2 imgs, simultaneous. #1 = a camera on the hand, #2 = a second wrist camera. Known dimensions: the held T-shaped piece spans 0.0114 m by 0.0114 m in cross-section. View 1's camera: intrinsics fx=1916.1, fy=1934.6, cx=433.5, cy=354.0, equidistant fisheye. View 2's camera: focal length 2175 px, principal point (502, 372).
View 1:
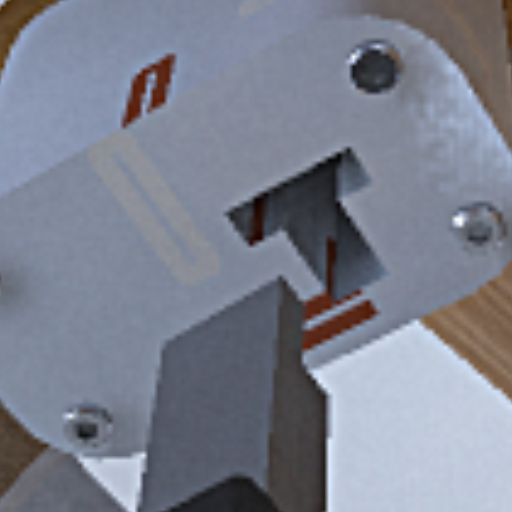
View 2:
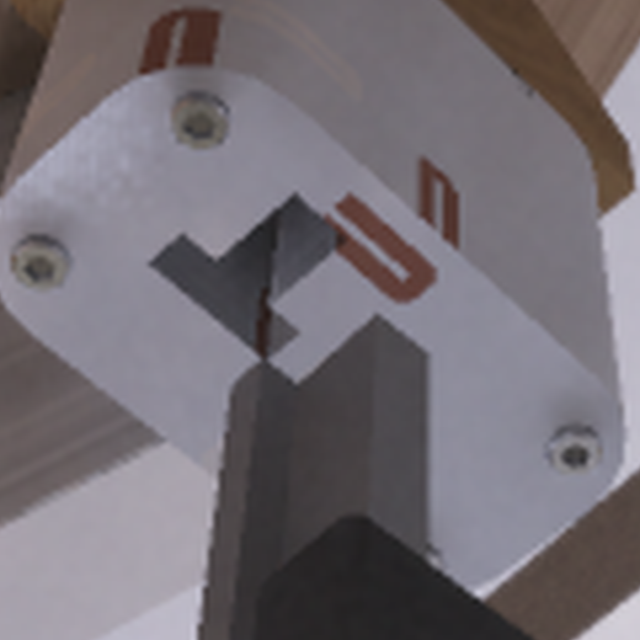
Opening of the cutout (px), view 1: (324, 235)
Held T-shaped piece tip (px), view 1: (263, 360)
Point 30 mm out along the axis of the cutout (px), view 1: (314, 460)
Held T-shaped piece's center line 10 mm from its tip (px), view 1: (257, 437)
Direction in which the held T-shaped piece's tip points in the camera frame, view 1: [-0.02, -0.56, 0.83]
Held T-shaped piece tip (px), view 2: (347, 382)
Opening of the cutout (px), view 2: (263, 265)
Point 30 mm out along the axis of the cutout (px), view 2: (231, 522)
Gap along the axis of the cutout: 10 mm
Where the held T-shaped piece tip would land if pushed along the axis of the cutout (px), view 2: (352, 304)
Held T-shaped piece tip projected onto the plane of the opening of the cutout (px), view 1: (269, 291)

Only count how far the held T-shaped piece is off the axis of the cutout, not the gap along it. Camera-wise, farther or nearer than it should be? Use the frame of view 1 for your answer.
Farther

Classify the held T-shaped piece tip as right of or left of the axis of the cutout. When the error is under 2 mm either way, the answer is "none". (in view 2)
Right

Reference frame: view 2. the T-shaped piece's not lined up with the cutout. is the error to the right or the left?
to the right

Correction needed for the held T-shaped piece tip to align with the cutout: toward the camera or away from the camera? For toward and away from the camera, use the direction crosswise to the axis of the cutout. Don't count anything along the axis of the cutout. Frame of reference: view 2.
Toward

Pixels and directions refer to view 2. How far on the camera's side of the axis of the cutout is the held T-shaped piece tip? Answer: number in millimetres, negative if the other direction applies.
-3
